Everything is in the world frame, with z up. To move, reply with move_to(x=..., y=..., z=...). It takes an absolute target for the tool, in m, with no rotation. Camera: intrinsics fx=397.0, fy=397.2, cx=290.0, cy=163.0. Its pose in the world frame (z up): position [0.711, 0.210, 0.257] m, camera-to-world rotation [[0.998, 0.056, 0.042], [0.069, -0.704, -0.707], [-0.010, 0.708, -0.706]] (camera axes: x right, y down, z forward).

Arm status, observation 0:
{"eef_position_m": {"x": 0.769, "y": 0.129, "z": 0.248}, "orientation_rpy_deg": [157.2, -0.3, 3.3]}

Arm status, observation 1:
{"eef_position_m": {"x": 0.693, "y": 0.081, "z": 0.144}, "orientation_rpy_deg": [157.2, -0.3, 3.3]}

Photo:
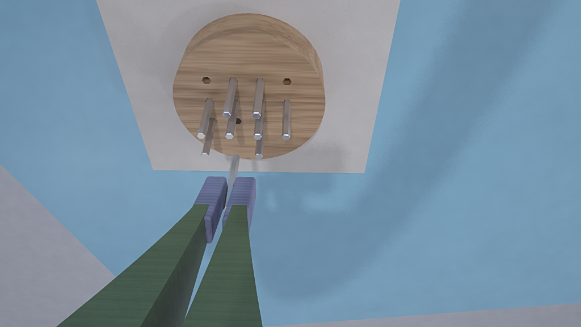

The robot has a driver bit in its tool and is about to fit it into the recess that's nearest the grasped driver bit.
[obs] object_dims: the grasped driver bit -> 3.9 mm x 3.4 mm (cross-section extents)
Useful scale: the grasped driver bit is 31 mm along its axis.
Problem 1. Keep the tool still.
move_to(x=0.693, y=0.081, z=0.144)
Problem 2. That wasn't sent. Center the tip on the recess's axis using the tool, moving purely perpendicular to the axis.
move_to(x=0.691, y=0.077, z=0.144)
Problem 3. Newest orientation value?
[157.2, -0.3, 3.3]
